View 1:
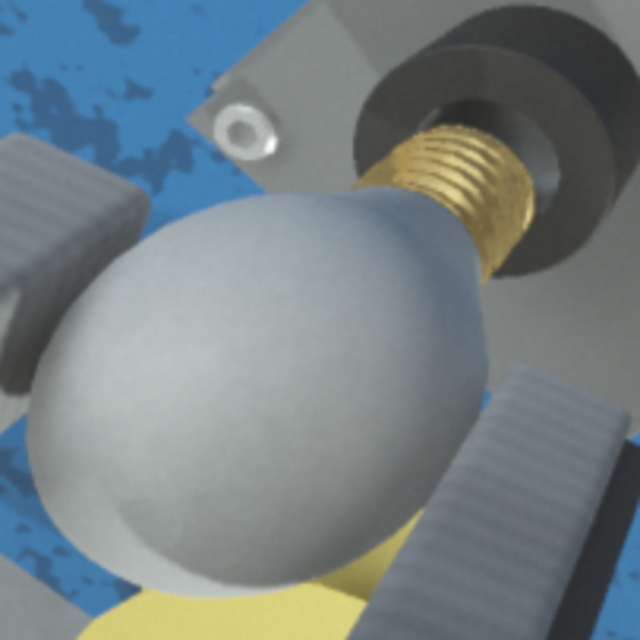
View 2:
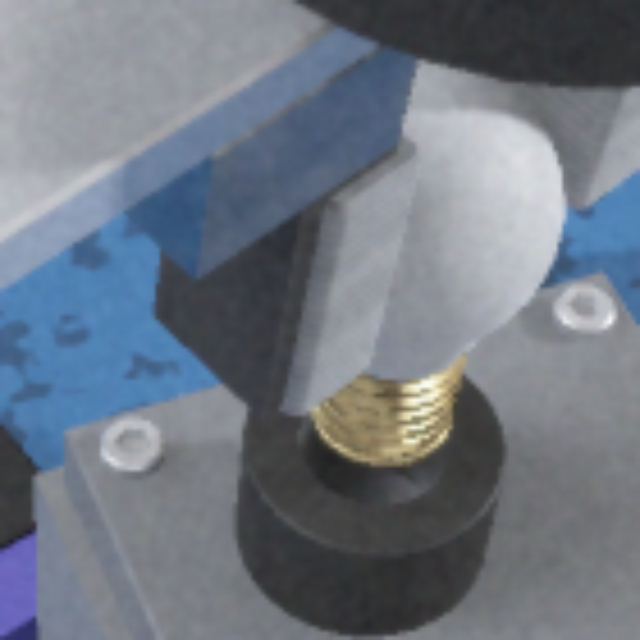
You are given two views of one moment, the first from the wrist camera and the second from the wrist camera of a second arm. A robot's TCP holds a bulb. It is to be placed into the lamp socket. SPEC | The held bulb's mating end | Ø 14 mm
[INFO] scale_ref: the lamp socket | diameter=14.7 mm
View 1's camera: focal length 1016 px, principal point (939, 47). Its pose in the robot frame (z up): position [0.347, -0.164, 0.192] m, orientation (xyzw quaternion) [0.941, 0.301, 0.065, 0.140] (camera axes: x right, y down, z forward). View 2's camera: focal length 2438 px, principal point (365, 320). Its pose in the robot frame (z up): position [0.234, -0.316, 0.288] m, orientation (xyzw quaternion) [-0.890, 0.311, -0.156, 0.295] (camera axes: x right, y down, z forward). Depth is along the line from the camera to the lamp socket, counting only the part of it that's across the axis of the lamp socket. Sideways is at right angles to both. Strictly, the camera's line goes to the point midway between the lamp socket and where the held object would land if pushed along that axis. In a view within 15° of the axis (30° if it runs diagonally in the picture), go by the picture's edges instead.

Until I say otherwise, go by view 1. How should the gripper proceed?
It's lined up and straight, so guide it straight in.
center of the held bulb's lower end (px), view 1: (463, 189)
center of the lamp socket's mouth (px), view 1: (484, 167)
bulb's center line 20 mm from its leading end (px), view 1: (355, 303)
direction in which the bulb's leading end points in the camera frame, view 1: [-0.04, -0.30, 0.95]
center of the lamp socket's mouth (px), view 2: (375, 441)
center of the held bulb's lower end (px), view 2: (380, 410)
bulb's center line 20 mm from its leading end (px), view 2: (403, 277)
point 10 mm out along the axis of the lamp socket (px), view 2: (385, 379)
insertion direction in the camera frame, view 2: [-0.09, 0.62, 0.78]
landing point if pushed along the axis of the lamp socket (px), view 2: (375, 441)
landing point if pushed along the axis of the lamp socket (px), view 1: (484, 167)
